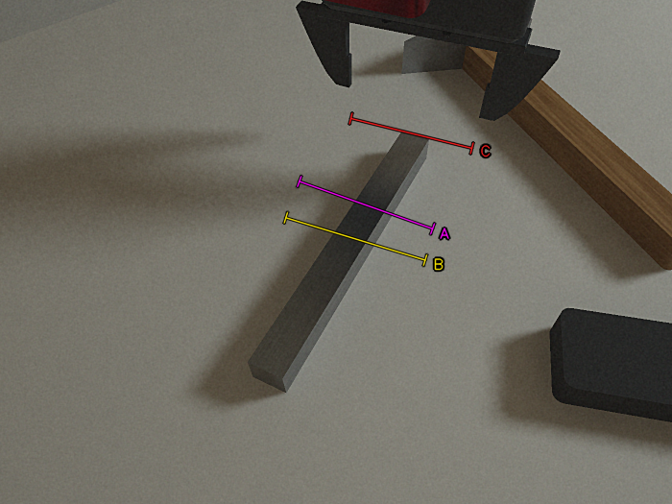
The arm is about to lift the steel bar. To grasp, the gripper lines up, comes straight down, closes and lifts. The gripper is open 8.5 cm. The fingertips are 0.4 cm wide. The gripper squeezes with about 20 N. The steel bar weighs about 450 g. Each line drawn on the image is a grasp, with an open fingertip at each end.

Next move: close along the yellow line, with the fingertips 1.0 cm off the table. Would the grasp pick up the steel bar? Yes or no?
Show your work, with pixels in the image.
Open fingertips: [285, 217] and [425, 260]
Way in: clear.
The fingers overlap it by 0.6 cm from their tips.
Width at the pads: 1.8 cm
Once gripped, the pads press on it head-on.
Weight: about 450 g
Center of mass: [352, 242], 0.1 cm horizontally from the middle of where it's gripped
The pads can hold that.
Answer: Yes
